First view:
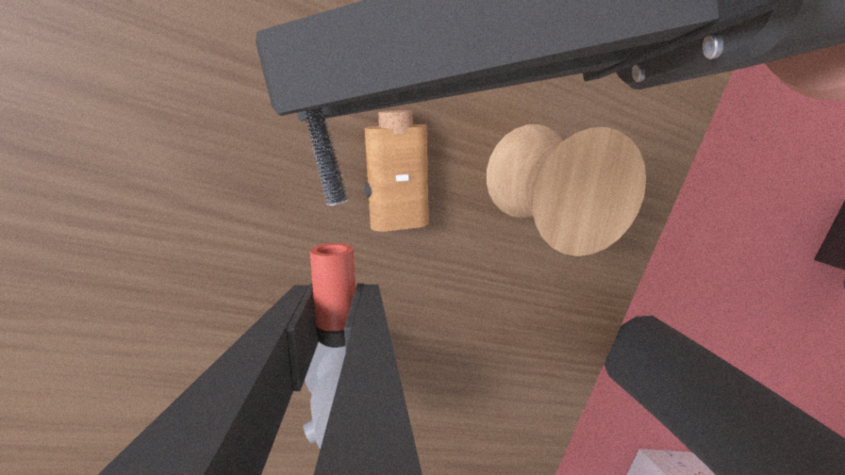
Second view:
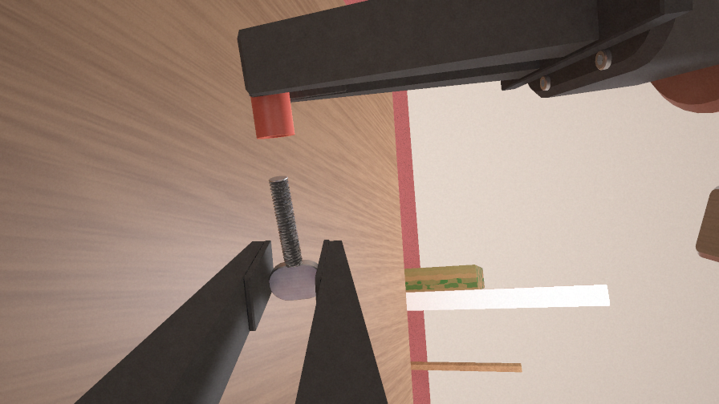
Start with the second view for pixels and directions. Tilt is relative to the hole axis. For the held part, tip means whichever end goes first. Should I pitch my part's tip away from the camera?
Yes.
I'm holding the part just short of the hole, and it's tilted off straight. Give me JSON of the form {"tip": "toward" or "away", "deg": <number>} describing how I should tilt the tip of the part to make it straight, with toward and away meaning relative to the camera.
{"tip": "away", "deg": 11}
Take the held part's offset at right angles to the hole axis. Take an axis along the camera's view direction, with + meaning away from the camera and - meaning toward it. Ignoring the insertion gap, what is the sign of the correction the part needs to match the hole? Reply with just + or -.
+
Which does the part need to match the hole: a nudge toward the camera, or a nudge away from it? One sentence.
It needs a nudge away from the camera.
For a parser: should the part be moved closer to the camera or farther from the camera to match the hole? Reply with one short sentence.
It should be moved farther from the camera.
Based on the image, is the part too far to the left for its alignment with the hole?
Yes
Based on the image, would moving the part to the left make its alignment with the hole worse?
Yes
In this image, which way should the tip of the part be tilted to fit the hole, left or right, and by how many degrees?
Right, 2 degrees
